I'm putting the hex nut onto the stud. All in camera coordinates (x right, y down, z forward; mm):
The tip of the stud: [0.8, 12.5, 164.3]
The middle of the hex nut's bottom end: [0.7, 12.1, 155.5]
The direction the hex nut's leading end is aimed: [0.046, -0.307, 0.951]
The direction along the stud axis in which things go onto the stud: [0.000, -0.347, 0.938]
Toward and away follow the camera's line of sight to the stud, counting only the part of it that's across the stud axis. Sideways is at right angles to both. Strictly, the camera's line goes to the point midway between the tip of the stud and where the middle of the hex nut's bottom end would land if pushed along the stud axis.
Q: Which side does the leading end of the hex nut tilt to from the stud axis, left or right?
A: right

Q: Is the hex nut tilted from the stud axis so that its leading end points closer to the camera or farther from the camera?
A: farther

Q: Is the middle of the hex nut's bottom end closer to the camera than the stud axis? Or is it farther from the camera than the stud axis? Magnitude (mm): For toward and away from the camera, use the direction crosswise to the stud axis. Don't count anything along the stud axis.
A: 3.4 mm closer
